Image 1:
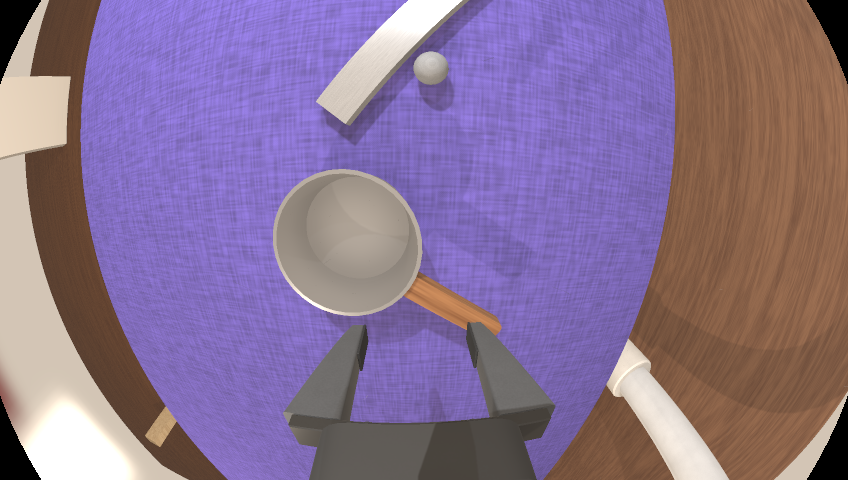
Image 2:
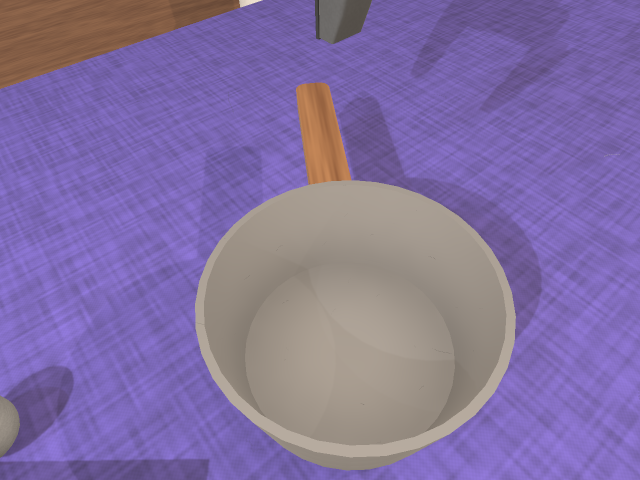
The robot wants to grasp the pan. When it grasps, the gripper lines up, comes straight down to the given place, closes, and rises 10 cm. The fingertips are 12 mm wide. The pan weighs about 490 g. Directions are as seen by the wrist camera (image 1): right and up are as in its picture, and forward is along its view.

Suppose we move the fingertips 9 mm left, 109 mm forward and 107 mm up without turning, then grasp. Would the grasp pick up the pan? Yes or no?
No

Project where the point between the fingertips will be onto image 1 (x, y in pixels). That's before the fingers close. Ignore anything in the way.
[410, 177]
